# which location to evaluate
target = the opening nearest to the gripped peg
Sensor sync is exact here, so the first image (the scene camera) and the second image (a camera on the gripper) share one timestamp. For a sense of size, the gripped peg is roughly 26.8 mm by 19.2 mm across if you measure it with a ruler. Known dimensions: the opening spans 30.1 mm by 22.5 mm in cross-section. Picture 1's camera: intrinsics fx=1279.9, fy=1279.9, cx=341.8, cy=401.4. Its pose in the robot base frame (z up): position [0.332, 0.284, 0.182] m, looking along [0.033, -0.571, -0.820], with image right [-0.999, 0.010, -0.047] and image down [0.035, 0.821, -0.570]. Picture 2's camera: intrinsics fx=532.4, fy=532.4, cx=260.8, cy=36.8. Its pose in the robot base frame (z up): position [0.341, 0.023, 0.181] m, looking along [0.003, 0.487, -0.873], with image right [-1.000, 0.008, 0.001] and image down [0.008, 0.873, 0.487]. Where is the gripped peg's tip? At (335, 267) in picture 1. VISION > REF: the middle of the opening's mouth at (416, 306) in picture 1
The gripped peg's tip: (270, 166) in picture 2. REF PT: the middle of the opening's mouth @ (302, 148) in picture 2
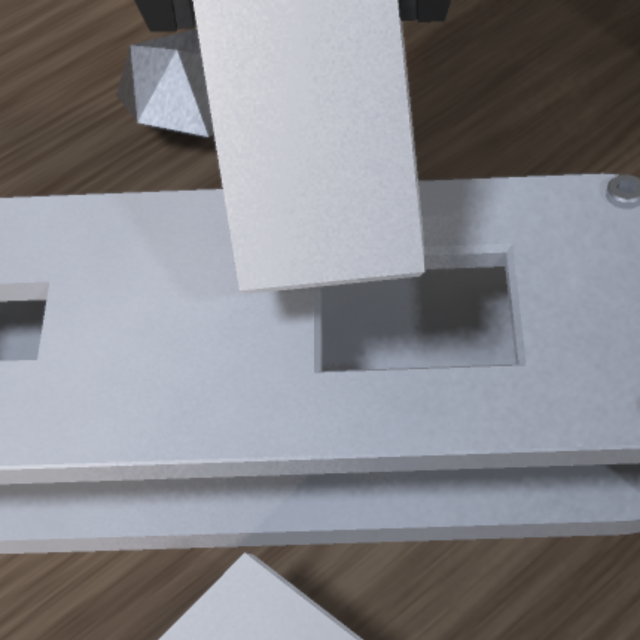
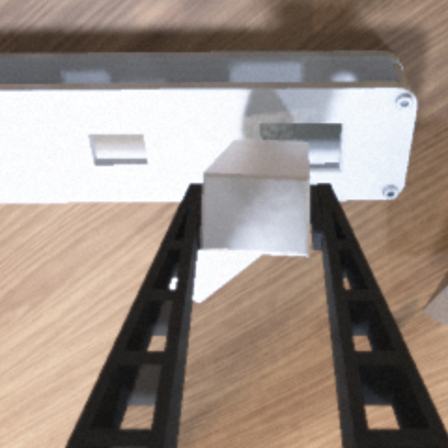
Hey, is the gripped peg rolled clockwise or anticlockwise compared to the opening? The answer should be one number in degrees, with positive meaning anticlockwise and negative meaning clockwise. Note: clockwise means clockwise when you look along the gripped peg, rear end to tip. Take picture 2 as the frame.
-1

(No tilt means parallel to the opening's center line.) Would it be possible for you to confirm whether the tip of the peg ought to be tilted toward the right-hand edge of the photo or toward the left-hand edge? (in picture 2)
It ought to be tilted toward the left-hand edge.

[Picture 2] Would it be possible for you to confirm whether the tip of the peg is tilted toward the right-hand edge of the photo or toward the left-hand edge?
It is tilted toward the right-hand edge.

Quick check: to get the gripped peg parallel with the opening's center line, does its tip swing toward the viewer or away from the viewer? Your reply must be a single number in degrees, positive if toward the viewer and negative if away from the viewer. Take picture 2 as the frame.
32

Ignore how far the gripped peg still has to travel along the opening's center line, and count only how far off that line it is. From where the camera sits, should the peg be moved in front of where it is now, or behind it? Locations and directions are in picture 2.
behind

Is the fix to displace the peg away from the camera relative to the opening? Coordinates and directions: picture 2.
Yes

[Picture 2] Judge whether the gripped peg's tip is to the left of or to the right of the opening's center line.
left
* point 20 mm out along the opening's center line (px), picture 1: (416, 218)
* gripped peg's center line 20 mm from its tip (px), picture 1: (318, 135)
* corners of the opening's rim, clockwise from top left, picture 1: (320, 255), (506, 248), (519, 360), (320, 367)
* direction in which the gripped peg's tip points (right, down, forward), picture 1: [0.12, 0.91, 0.39]
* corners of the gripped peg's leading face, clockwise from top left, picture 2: (236, 141), (305, 143), (304, 192), (235, 189)
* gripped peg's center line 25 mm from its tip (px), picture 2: (265, 181)
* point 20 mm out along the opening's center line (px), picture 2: (306, 187)
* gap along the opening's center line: 0.0098 m
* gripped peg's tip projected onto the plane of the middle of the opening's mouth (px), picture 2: (270, 148)
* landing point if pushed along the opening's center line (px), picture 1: (338, 308)
